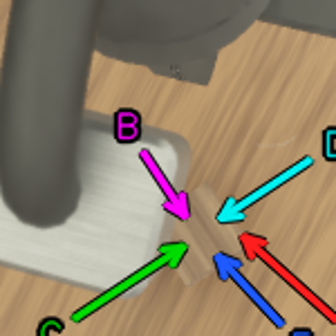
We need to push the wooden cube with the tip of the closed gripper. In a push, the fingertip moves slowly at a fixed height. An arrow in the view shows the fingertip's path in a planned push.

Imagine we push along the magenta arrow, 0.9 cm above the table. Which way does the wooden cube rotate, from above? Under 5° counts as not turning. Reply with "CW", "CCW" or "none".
none
